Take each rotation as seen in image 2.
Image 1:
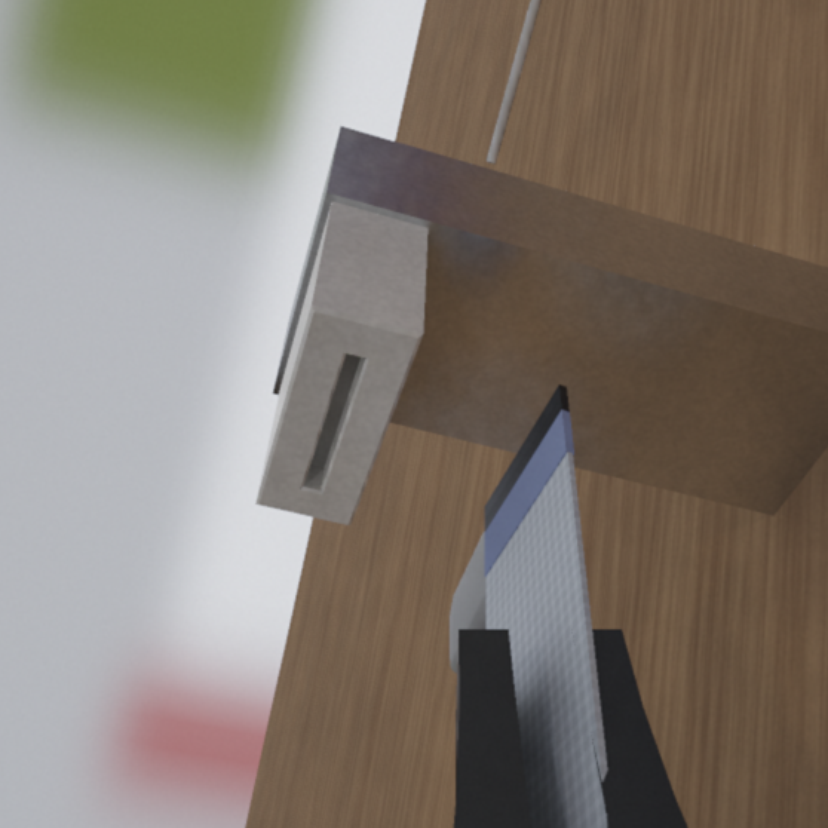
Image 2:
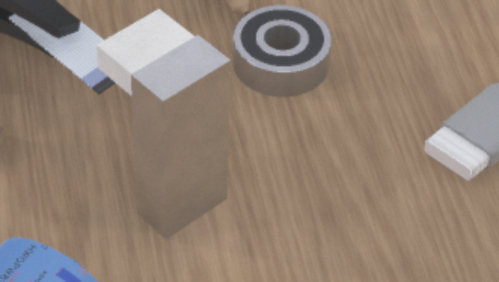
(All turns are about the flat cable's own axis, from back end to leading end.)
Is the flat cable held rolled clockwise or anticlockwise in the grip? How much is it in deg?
anticlockwise, 21 deg
